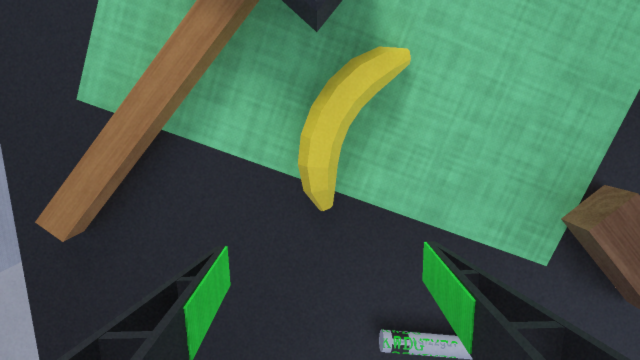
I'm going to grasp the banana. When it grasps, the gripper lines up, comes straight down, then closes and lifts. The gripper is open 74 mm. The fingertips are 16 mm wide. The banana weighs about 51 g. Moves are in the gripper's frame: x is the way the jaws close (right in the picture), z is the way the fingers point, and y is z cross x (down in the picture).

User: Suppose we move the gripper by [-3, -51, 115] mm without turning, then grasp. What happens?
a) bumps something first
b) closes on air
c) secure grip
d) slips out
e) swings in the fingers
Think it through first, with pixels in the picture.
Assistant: Open fingertips: [262, 121] and [370, 119]
Their height above the table: 10 mm
Way in: clear.
The fingers overlap it by 15 mm from their tips.
Width at the pads: 35 mm
Once gripped, the pads press on it head-on.
Weight: about 51 g
Center of mass: [339, 121], 5 mm horizontally from the middle of where it's gripped
The pads can hold that.
Answer: c
